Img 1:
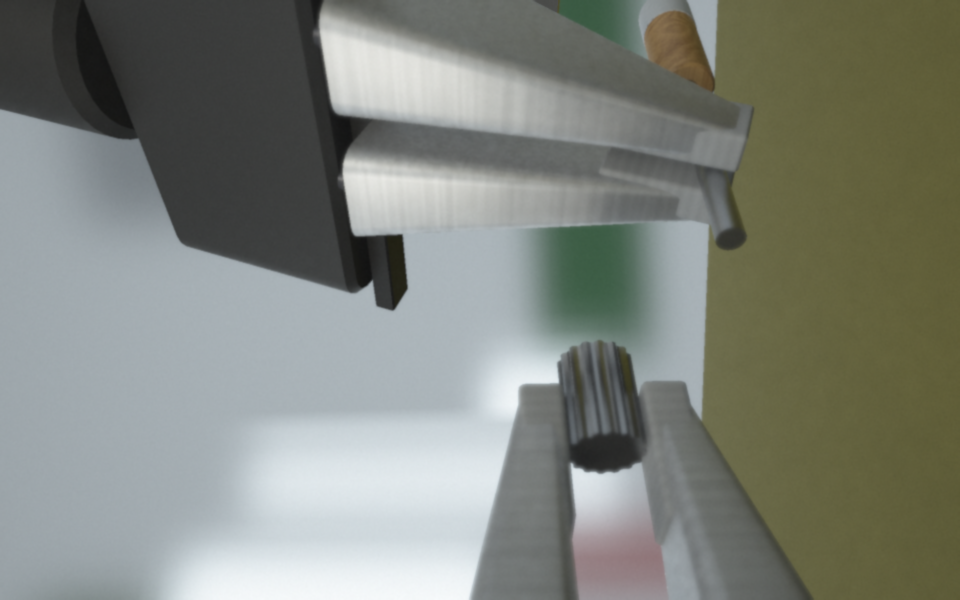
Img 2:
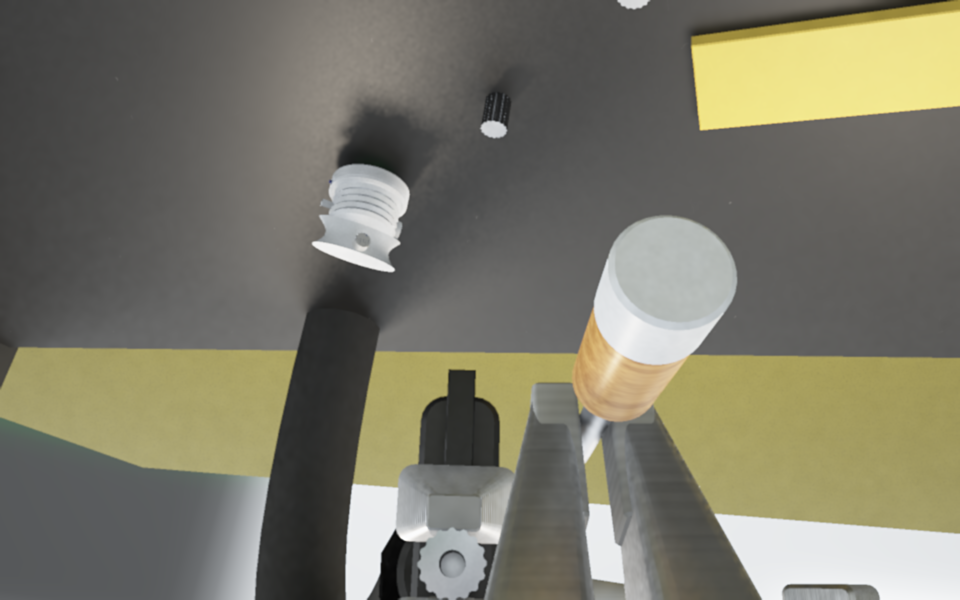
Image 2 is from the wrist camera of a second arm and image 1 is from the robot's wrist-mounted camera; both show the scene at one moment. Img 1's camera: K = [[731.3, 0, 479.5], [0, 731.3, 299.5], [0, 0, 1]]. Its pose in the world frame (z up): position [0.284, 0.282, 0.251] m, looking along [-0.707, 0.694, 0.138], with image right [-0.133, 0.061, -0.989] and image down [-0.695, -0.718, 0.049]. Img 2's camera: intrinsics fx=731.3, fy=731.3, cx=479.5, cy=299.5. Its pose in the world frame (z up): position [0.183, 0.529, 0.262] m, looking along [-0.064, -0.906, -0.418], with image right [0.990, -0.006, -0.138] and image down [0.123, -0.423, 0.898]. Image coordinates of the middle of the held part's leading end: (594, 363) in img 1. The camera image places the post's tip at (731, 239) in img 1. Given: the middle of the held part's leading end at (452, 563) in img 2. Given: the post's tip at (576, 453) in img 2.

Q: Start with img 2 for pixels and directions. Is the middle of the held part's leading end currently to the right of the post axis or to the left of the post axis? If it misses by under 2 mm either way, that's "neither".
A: Left

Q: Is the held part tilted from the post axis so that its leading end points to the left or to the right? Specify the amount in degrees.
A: Right, 2°

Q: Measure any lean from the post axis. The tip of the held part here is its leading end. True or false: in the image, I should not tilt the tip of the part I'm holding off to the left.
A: False

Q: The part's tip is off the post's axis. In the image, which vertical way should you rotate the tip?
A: Up

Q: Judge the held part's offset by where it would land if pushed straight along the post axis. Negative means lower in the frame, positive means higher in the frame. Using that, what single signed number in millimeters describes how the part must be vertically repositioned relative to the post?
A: +20.9 mm

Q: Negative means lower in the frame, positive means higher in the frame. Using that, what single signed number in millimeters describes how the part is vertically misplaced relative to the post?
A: -20.9 mm

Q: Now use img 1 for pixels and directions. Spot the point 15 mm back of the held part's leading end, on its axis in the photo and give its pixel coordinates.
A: (603, 431)

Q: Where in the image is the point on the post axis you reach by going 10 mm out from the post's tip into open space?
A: (743, 279)

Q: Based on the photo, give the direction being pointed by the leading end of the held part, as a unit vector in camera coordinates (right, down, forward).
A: [-0.01, -0.74, 0.67]

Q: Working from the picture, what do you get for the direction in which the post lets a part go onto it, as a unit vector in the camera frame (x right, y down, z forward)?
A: [0.04, -0.72, 0.70]

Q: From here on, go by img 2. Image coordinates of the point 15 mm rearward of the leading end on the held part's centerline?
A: (452, 565)

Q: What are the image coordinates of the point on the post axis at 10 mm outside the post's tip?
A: (571, 463)

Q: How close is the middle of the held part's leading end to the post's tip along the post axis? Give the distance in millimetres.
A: 7.4 mm

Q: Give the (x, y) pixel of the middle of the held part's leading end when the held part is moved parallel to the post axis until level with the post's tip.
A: (450, 560)

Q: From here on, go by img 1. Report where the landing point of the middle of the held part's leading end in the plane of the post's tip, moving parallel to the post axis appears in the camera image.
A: (591, 334)
